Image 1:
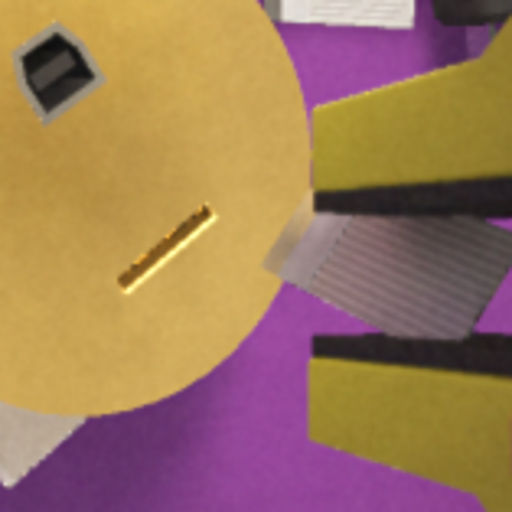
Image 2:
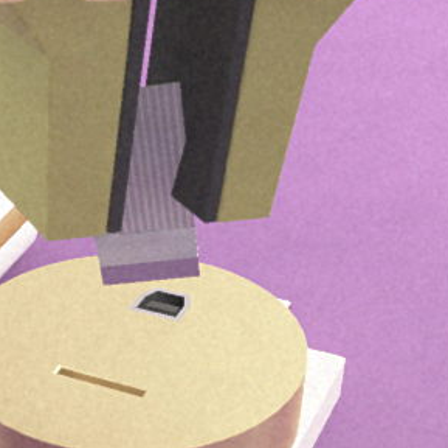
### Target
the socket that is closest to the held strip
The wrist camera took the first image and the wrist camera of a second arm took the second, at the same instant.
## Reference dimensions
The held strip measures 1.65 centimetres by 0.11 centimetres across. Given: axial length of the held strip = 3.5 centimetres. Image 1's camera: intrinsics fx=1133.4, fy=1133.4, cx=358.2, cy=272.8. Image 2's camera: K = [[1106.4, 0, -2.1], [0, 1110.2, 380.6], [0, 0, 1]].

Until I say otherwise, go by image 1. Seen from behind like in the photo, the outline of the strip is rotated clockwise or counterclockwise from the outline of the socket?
counterclockwise
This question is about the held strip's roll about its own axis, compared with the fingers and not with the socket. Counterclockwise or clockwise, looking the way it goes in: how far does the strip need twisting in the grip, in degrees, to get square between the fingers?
counterclockwise, 28 degrees
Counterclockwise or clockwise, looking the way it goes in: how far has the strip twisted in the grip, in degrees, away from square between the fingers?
clockwise, 28 degrees
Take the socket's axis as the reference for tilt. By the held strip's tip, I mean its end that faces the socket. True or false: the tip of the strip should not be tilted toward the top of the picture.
True
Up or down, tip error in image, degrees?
Up 9°
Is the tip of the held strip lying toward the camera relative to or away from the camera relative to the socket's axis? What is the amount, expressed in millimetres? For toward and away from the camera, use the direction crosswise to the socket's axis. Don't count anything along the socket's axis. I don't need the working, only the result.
4 mm away
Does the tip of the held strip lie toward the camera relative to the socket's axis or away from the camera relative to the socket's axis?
Away
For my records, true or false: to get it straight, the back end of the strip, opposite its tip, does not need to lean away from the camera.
True
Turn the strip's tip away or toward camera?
away
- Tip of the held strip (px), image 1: (296, 215)
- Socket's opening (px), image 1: (167, 247)
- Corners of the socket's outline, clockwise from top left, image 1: (117, 279), (207, 204), (214, 216), (125, 291)
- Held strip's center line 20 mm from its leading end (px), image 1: (395, 259)
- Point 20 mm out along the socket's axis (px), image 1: (245, 266)
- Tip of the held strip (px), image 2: (151, 279)
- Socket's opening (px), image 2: (100, 380)
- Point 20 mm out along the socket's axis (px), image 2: (99, 287)
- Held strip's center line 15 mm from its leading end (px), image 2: (140, 204)
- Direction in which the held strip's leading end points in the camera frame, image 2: [0.20, 0.74, 0.64]
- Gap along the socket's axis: 23 mm
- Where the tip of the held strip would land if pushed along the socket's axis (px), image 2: (148, 386)
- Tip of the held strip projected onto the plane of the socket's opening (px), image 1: (203, 199)
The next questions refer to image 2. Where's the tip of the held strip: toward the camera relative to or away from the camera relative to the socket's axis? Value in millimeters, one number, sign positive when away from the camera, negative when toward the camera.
-2
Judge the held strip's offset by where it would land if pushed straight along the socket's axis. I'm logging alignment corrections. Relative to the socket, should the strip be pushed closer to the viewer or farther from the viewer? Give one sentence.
It should be pushed farther from the viewer.
